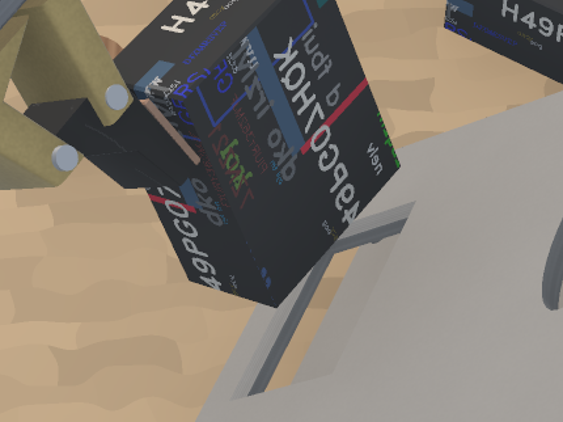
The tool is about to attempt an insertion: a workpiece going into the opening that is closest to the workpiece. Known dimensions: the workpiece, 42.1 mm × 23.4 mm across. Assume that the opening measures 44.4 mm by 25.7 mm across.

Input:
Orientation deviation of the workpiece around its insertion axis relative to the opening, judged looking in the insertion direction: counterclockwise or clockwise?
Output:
clockwise

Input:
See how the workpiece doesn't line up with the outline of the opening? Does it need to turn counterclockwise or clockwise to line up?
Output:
counterclockwise

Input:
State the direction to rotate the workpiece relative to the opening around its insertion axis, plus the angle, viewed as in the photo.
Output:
counterclockwise, 14.7°

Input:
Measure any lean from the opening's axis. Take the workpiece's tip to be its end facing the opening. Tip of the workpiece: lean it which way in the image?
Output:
Right

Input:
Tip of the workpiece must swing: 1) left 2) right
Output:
2

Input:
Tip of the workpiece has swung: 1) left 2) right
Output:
1

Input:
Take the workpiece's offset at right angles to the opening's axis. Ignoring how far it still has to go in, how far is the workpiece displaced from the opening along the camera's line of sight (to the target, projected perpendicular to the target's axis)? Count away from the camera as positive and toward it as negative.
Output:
-8 mm

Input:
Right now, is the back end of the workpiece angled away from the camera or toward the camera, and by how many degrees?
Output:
Toward the camera, 15.7 degrees

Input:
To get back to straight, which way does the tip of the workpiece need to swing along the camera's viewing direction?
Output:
Toward the camera

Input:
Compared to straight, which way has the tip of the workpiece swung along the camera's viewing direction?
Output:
Away from the camera

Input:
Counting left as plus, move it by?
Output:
6 mm

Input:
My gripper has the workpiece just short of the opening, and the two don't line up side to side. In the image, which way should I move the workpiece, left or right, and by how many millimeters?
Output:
Left, 6 mm
